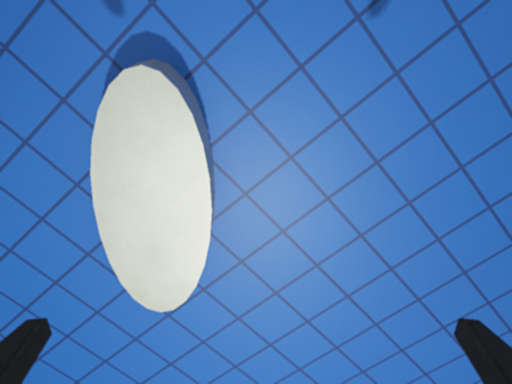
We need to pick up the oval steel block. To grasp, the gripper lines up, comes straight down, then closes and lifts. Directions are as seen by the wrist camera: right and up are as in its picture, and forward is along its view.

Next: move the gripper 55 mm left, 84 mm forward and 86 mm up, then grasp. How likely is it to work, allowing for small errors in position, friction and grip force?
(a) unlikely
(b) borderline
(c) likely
a

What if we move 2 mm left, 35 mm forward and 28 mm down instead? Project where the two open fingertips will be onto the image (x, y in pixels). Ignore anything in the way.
(101, 372) and (396, 372)
